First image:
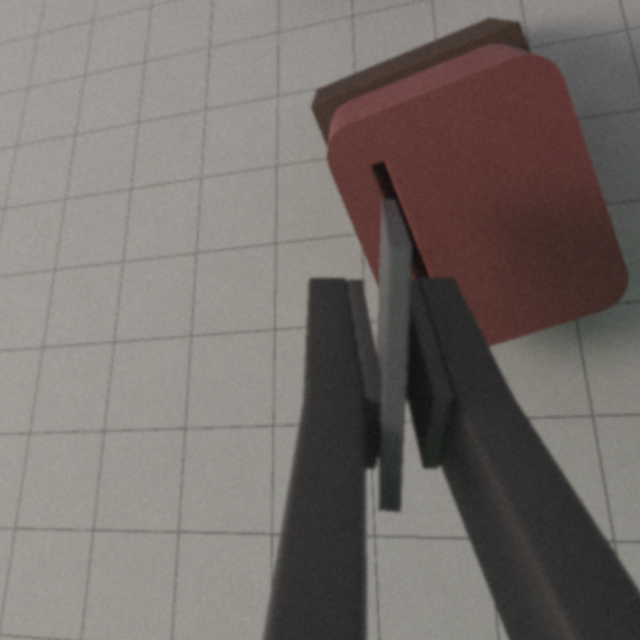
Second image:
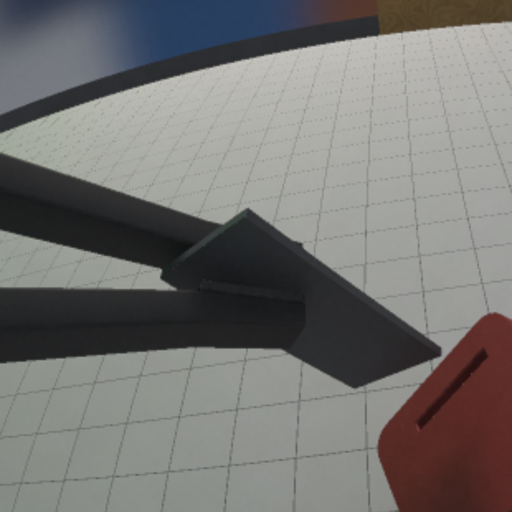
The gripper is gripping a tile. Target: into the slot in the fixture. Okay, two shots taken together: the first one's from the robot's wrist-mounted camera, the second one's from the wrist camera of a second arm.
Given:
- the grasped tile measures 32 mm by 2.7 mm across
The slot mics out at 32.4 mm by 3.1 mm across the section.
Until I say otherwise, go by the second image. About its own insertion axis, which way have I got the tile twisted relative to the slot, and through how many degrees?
Clockwise, through 23.1 degrees.
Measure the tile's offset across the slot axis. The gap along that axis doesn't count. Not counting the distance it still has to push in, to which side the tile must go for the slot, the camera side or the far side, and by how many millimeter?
To the camera side, 7 mm.
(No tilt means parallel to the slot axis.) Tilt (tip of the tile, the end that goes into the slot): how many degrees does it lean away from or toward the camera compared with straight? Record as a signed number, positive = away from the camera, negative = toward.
7.9°
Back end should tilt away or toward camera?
away
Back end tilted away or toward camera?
toward
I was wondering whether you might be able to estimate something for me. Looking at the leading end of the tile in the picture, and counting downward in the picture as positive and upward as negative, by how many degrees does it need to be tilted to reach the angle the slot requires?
-8.0°
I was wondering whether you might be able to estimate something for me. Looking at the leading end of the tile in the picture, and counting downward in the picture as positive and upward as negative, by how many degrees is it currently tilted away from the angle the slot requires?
+8.0°
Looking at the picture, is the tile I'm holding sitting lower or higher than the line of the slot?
higher
